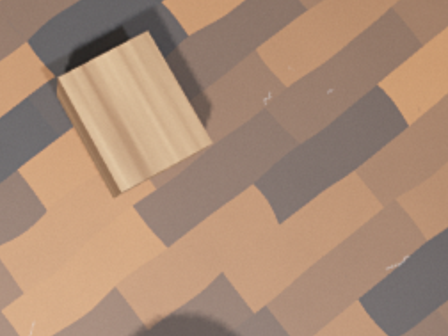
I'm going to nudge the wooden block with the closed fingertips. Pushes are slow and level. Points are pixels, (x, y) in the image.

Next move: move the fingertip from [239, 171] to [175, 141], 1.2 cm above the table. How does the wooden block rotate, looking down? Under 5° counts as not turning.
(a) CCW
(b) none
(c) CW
b
